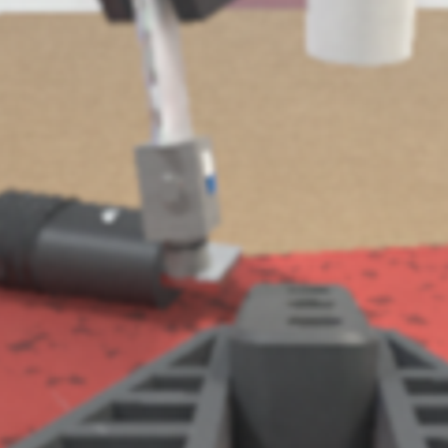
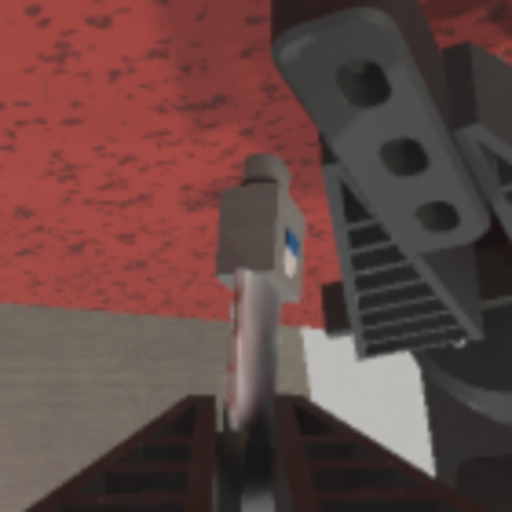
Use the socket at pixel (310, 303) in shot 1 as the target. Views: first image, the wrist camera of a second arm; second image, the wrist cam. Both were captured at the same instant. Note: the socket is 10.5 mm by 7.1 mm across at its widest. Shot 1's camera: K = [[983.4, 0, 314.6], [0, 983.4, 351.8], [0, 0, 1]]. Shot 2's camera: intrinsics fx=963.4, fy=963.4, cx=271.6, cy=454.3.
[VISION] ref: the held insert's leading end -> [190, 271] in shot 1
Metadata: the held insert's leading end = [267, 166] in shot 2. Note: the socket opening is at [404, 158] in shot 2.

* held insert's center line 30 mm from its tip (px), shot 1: [165, 77]
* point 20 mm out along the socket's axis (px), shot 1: [312, 167]
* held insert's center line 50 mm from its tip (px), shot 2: [246, 474]
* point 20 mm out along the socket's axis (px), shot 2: [408, 266]
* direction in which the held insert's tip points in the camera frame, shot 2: [0.06, -0.98, 0.18]
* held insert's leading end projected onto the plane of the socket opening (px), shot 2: [267, 148]
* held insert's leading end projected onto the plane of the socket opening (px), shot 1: [190, 293]
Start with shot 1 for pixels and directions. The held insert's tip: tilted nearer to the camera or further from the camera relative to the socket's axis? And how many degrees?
further, 6.1 deg
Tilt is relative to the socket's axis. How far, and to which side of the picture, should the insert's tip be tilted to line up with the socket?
6.6° to the left
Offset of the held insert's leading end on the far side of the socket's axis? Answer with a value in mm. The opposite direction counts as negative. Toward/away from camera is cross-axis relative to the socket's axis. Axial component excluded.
12.6
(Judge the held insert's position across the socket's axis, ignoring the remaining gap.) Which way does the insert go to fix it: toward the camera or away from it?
Toward the camera, 12.6 mm.
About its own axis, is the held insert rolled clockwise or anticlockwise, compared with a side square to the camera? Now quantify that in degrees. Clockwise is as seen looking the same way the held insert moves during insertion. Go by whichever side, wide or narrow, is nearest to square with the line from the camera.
Hard to tell from this view: probably between 28.0 deg clockwise and 2.0 deg anticlockwise. A closer look or another angle would help.
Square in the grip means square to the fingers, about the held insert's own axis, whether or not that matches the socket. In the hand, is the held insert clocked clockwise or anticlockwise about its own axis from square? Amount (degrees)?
anticlockwise, 21.9 deg
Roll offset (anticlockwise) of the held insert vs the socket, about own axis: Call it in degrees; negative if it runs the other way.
-6.3
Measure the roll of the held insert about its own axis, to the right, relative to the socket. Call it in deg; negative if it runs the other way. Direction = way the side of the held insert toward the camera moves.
-6.3
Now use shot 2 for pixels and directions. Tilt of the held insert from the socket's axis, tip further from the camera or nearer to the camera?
nearer
